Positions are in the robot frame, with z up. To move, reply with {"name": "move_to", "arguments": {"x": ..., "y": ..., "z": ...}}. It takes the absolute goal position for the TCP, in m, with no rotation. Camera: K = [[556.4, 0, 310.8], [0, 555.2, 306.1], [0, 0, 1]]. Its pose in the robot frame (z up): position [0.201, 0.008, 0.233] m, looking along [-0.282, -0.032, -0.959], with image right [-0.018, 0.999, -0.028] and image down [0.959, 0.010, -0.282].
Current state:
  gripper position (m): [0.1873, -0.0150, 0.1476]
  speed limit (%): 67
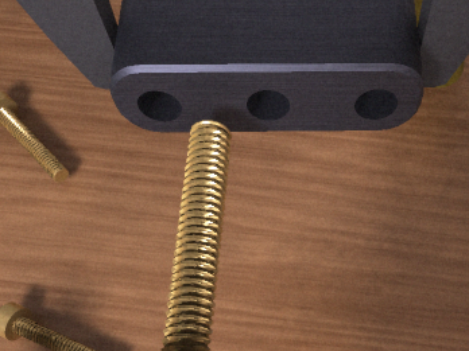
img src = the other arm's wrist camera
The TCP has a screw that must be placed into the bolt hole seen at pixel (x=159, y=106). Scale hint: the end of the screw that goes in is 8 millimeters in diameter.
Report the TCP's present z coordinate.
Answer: 0.1476 m
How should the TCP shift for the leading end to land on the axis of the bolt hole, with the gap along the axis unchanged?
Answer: {"name": "move_to", "arguments": {"x": 0.1877, "y": -0.0253, "z": 0.1478}}
